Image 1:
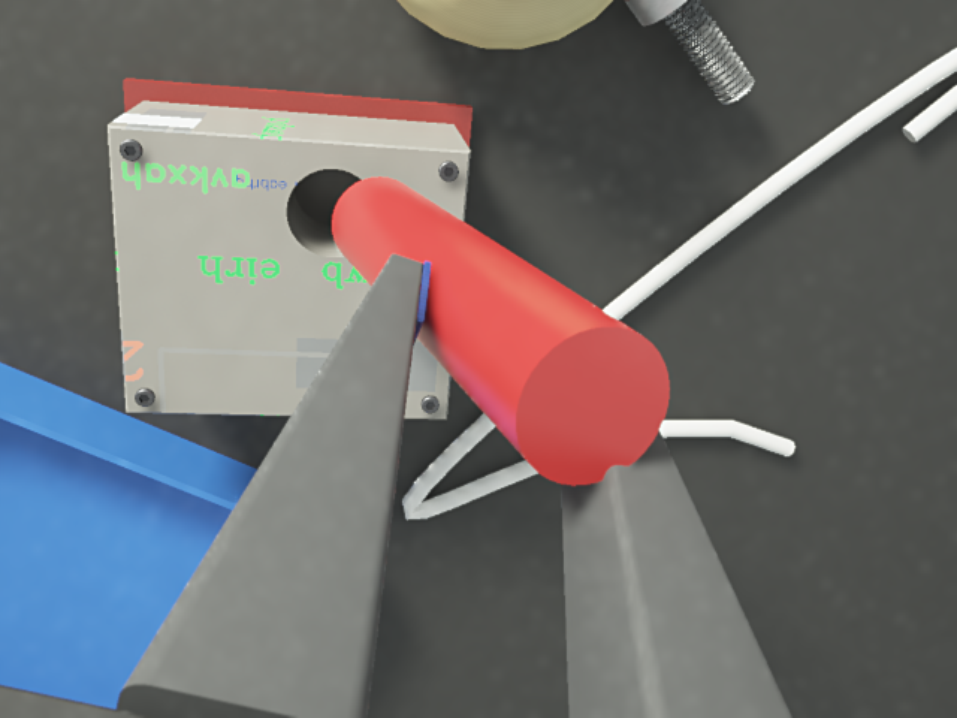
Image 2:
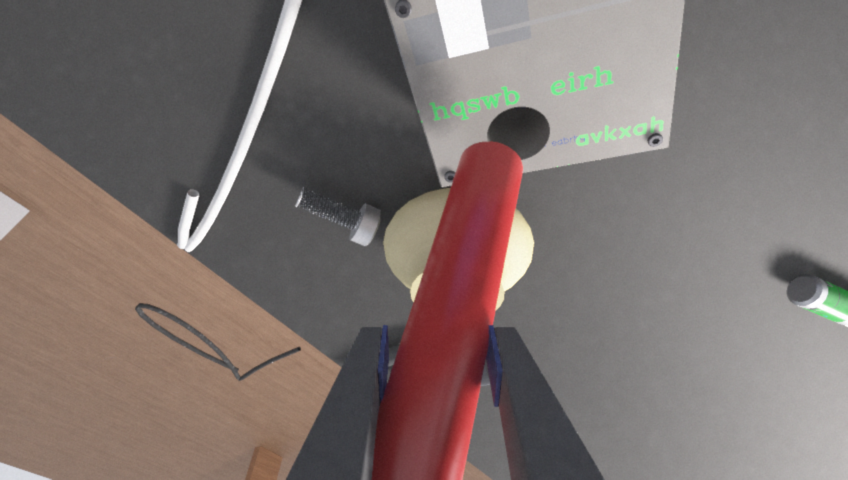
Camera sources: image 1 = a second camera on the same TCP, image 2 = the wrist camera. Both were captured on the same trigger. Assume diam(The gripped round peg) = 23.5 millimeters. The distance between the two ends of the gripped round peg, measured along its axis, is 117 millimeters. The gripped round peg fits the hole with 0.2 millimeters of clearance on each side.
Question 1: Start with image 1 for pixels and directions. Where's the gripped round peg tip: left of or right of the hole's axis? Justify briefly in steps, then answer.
Leading end at x=378, y=224, hole at x=332, y=214
Gap along the axis ≈ 14.7 mm
Pushed straight in, it lands at x=377, y=209
Its miss has a component of 44.5 px right
Scale that way ≈ 3.83 px/mm
Offset = 44.5 / 3.83 = 11.6 mm
Answer: right
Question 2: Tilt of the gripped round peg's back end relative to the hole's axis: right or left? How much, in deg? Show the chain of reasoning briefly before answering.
Leading end at x=378, y=224
50 mm back along its center line: x=441, y=277
If it were straight, that would be at x=385, y=290
The difference has a component of 56.5 px right
At about 5.0 px/mm, that's 56.5 / 5.0 = 11.3 mm
Its back end leans asin(11.3 / 50) = 13° that way, so its leading end points left
Answer: 13° right
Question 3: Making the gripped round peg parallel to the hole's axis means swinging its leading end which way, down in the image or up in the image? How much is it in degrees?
2° up
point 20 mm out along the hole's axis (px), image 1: x=331, y=234
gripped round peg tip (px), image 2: x=490, y=166
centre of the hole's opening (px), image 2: x=518, y=134
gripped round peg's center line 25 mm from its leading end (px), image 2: x=478, y=215
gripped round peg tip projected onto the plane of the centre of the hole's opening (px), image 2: x=489, y=144
